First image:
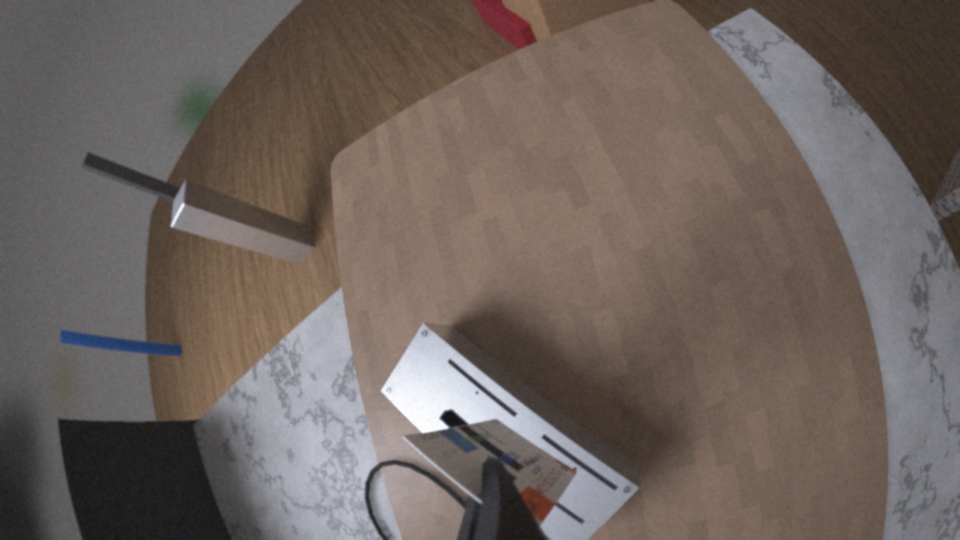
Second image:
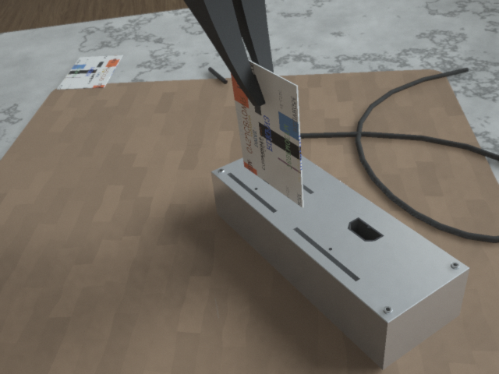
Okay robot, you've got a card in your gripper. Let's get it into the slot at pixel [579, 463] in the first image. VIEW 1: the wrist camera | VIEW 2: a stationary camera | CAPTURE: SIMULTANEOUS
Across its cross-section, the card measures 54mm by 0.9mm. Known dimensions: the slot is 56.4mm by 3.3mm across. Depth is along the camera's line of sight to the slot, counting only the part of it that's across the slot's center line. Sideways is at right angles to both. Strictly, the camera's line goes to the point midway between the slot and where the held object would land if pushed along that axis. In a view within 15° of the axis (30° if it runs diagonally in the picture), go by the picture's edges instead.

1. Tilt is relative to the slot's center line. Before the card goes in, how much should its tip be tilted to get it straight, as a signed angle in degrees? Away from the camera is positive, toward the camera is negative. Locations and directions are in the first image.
-6°
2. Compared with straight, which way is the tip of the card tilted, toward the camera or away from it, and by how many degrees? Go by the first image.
Away from the camera, 6°
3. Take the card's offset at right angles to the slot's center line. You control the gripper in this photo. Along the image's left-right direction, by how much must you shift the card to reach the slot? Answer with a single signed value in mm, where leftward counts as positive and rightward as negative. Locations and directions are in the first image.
-27.1 mm
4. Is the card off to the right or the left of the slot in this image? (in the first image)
The left
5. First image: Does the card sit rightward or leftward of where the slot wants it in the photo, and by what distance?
Leftward, 27.1 mm
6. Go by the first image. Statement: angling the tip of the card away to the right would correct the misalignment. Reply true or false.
false
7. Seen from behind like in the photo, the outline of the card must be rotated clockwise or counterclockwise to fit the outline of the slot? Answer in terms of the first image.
clockwise
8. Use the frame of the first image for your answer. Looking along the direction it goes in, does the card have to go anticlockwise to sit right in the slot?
No
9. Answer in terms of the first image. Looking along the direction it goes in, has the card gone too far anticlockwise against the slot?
Yes
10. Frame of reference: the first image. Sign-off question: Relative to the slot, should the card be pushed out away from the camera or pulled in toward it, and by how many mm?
Out away from the camera, 4.5 mm
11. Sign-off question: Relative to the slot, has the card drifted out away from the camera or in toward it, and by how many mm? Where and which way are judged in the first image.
In toward the camera, 4.5 mm
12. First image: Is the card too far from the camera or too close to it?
Too close to the camera, by 4.5 mm.
